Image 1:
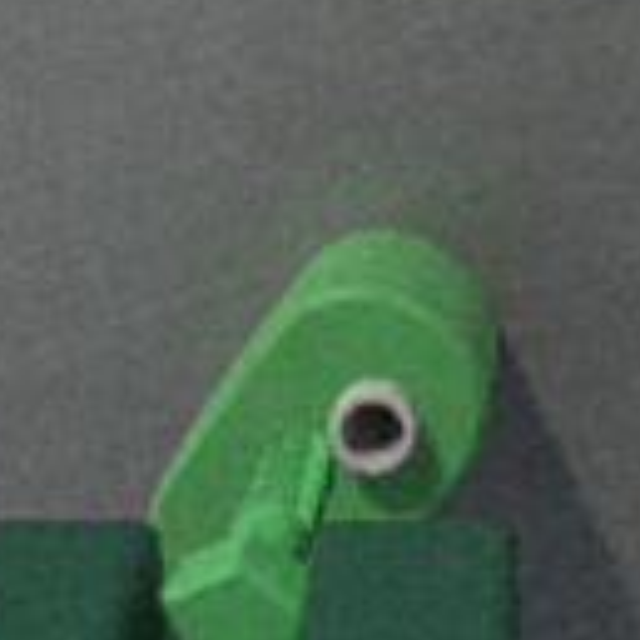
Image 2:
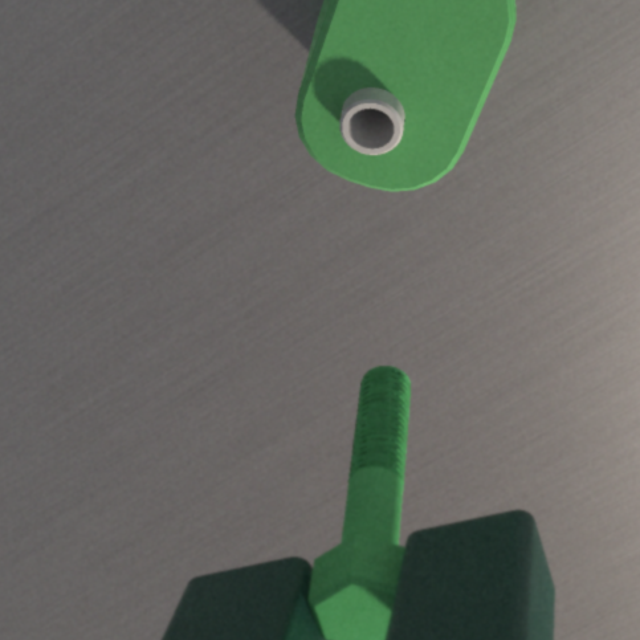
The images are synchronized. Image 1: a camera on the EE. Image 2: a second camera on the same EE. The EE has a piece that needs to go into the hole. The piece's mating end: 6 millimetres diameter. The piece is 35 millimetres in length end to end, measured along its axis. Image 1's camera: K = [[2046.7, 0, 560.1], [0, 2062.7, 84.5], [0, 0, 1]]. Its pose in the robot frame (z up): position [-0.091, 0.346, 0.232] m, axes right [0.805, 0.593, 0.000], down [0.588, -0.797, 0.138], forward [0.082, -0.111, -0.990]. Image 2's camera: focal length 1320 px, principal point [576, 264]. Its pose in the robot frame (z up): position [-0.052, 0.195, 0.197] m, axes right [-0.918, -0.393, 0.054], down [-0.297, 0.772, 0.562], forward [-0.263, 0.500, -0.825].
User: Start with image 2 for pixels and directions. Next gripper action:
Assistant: Move the piece 6 mm left and 10 mm to the near side. Then guide it straight in.

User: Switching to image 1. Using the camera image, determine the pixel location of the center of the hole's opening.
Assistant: [372, 432]

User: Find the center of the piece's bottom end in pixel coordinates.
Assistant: [301, 463]

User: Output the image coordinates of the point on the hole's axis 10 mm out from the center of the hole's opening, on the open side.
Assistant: [362, 464]

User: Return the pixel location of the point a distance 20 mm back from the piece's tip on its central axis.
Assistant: [264, 556]

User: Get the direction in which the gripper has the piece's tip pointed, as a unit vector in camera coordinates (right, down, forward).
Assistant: [0.00, -0.14, 0.99]

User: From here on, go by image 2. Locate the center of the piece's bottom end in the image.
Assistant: [386, 383]

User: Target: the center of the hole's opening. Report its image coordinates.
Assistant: [371, 128]

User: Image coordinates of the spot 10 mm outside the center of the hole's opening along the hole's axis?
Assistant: [365, 164]

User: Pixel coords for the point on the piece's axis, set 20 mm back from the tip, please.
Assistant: [373, 504]

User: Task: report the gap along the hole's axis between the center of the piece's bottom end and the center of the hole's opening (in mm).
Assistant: 43

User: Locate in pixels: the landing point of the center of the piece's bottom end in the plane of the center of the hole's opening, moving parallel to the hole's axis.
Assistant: [405, 192]

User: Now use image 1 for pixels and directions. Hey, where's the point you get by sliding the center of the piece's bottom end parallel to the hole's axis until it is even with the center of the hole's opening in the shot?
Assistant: [355, 323]
